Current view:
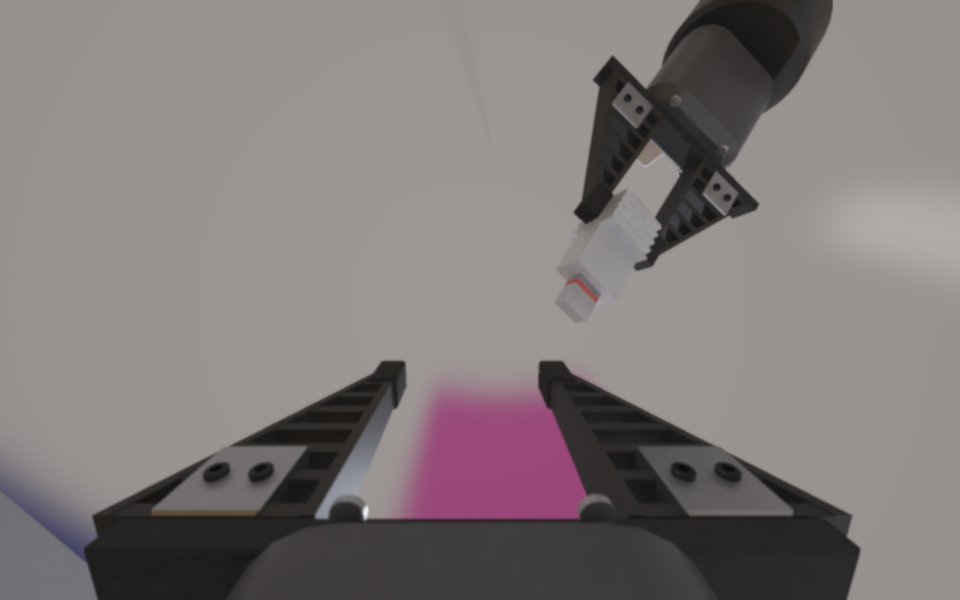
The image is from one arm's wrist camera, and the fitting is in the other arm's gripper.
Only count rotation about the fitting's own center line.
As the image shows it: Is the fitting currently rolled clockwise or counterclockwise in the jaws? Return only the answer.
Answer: clockwise
